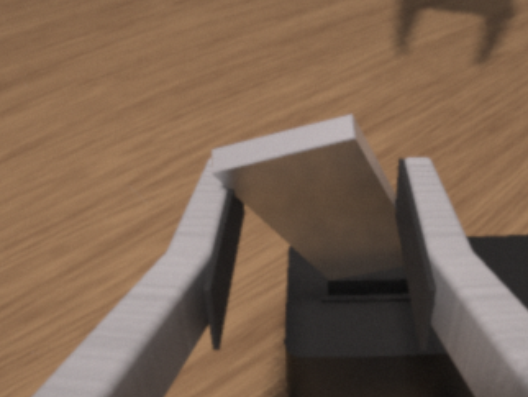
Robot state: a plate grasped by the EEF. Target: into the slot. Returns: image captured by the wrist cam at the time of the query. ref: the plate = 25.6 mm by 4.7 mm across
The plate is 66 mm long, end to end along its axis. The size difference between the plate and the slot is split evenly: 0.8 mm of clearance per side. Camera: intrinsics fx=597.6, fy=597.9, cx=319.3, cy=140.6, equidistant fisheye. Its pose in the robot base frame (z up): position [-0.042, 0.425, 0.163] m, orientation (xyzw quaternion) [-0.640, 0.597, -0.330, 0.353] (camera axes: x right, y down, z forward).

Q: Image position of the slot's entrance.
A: x=372, y=287

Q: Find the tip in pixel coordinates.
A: x=375, y=263

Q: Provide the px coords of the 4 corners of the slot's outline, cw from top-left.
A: x=327, y=280, x=414, y=278, x=417, y=293, x=327, y=295

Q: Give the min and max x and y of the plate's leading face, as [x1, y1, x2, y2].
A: [328, 244, 425, 280]

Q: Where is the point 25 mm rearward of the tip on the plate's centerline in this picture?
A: x=349, y=230

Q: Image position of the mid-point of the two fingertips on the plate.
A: x=319, y=186

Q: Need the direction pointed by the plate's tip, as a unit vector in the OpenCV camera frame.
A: [0.32, 0.47, 0.82]

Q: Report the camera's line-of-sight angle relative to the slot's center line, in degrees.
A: 44.0

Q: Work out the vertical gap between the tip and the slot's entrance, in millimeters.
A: 24.4

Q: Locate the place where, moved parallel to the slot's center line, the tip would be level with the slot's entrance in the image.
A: x=370, y=323

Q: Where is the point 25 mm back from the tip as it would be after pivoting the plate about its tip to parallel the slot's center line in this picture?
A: x=382, y=186

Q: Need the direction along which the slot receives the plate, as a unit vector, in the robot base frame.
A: [0.00, 0.00, -1.00]

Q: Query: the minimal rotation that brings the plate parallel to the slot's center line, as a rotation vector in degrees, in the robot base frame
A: [18, 28, 0]

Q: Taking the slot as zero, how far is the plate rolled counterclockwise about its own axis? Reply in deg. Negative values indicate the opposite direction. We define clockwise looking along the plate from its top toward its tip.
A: -0.5

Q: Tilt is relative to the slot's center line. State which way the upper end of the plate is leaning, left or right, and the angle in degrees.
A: Left, 15.3 degrees

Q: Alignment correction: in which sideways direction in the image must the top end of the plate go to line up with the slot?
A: Right

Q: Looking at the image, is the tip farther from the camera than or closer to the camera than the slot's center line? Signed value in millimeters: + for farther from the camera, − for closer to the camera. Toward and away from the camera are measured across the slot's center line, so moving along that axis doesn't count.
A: -14.7

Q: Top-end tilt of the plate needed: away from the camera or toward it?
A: The top end needs tilting 29.8° away from the camera.

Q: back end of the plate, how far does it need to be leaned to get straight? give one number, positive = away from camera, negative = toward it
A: +29.8°

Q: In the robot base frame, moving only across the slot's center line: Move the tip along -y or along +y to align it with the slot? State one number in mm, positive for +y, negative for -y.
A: -0.4
